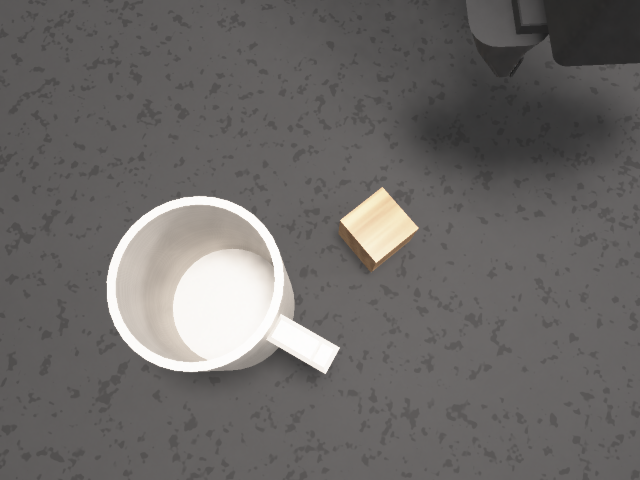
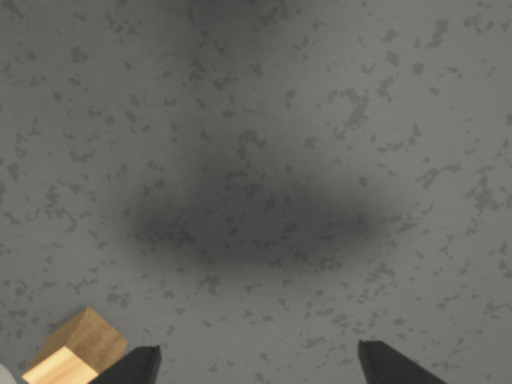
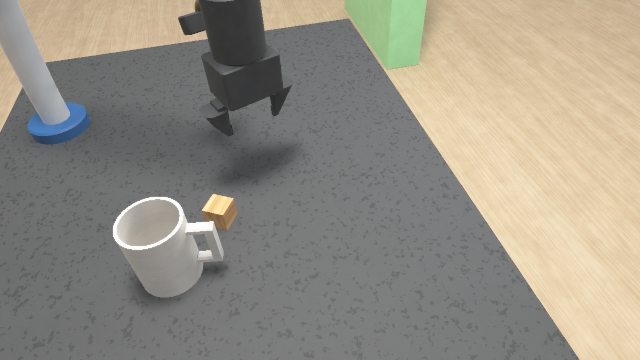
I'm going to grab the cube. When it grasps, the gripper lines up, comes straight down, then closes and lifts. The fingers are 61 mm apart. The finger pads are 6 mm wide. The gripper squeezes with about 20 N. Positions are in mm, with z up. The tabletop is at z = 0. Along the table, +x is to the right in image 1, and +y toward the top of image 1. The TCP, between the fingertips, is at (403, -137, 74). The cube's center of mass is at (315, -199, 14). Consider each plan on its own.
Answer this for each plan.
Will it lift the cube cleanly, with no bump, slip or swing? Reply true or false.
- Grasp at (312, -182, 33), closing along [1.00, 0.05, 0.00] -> false
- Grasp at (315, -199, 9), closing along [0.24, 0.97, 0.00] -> true
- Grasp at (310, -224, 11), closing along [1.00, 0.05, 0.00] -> false
